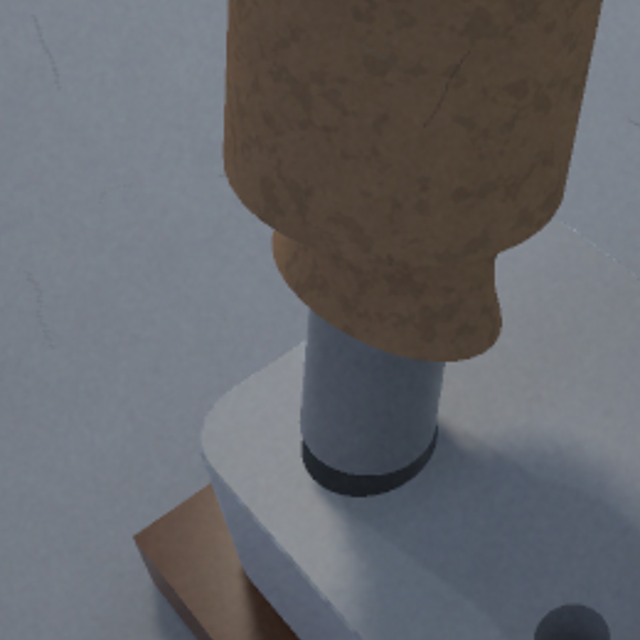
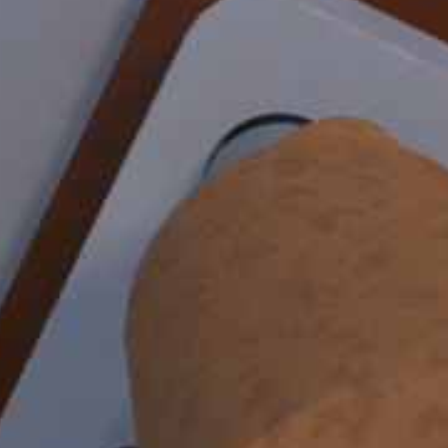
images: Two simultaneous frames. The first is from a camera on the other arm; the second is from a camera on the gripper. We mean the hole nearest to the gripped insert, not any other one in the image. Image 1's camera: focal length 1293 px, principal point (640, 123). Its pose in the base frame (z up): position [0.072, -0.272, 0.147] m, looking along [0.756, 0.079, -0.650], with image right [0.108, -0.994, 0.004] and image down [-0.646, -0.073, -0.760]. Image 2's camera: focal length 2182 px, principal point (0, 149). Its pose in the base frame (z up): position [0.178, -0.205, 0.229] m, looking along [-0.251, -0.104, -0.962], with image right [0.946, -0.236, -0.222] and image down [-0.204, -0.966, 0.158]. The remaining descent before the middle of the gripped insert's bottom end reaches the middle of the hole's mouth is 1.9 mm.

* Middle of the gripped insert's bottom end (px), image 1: (367, 427)
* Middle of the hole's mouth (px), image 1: (369, 438)
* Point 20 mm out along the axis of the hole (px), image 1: (342, 313)
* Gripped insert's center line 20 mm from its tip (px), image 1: (385, 279)
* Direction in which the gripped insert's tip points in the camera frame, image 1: [-0.19, 0.84, 0.51]
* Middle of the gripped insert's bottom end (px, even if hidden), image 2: (277, 195)
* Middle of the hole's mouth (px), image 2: (280, 191)
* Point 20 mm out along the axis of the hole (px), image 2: (256, 233)
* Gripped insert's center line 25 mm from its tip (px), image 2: (313, 290)
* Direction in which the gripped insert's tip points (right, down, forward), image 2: [0.01, -0.28, 0.96]
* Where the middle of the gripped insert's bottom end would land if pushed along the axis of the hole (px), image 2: (280, 191)
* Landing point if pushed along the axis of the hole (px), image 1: (370, 438)
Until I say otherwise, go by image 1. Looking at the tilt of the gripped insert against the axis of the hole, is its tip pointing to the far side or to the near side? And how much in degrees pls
Near side, 5°
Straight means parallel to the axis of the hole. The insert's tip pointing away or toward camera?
toward
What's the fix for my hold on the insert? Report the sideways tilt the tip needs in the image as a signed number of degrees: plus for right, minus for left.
13°
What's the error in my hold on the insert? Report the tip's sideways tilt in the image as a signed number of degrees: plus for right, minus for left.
-13°
